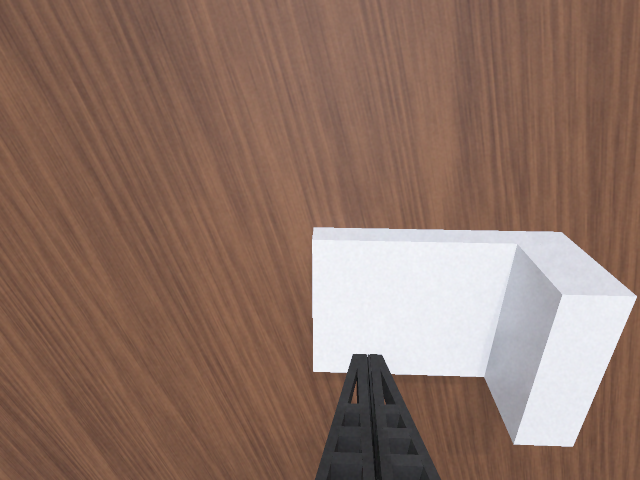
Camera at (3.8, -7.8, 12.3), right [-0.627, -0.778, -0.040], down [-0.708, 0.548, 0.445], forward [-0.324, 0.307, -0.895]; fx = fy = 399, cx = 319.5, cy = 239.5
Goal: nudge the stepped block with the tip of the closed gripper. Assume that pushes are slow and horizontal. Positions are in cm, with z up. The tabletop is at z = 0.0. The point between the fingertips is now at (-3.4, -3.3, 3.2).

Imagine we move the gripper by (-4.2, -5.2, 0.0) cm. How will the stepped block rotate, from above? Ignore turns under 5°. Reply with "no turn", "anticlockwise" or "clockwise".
no turn
